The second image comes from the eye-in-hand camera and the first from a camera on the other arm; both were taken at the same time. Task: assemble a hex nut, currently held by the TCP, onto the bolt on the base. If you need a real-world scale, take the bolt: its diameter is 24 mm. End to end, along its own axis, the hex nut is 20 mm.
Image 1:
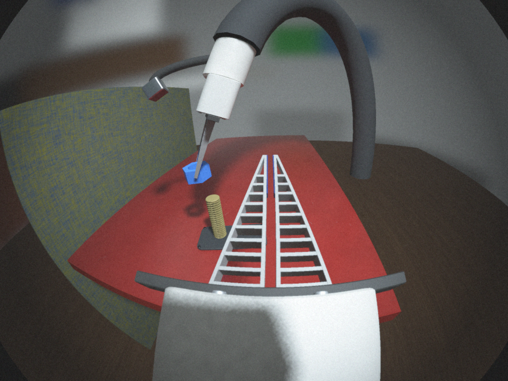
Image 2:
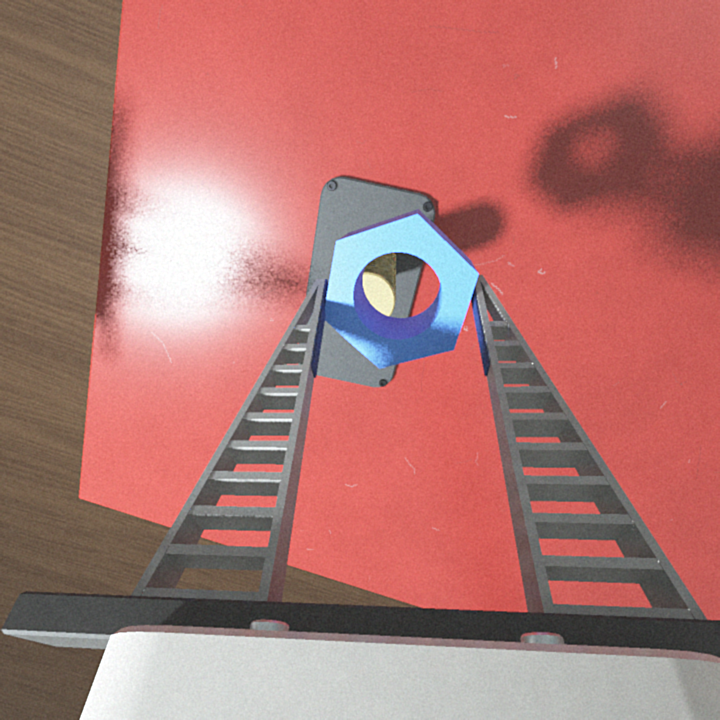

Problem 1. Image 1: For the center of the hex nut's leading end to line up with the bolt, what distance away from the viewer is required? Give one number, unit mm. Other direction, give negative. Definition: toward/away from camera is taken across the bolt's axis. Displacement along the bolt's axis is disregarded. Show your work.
Image 1: leading end at [198, 178], bolt at [212, 197]
Image 2: leading end at [401, 281], bolt at [366, 301]
Let g be the gap along the axis, d the offset away from image 1's camera, and s the offset to the right in image 1
s ≈ -15.9 mm
In image 1 it looks 34.9 mm out along the axis: 0.89 g + 0.46 d + 0.01 s = 34.9
In image 2 it looks 9.4 mm across the axis (right is positive): 0.96 d + 0.28 s = 9.4
Solving: g = 31.9 mm, d = 14.4 mm
=> -14.4
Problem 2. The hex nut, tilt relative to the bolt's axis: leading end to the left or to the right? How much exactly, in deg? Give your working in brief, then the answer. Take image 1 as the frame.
Leading end at [198, 178]
20 mm back along its center line: [195, 166]
If it were straight, that would be at [196, 166]
The difference has a component of 0.6 px to the left
At about 0.64 px/mm, that's 0.6 / 0.64 = 0.9 mm
Its tail end leans asin(0.9 / 20) = 3° that way, so its leading end points to the right
=> Right, 3 degrees
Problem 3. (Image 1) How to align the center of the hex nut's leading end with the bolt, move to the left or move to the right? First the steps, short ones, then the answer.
Leading end at [198, 178], bolt at [212, 197]
Gap along the axis ≈ 32.1 mm
Pushed straight on, it lands at [202, 195]
Its miss has a component of 9.7 px to the left
Scale that way ≈ 0.61 px/mm
Offset = 9.7 / 0.61 = 15.9 mm
=> Right
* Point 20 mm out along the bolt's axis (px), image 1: [210, 186]
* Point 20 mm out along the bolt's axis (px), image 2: [363, 317]
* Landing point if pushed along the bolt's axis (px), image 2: [400, 259]
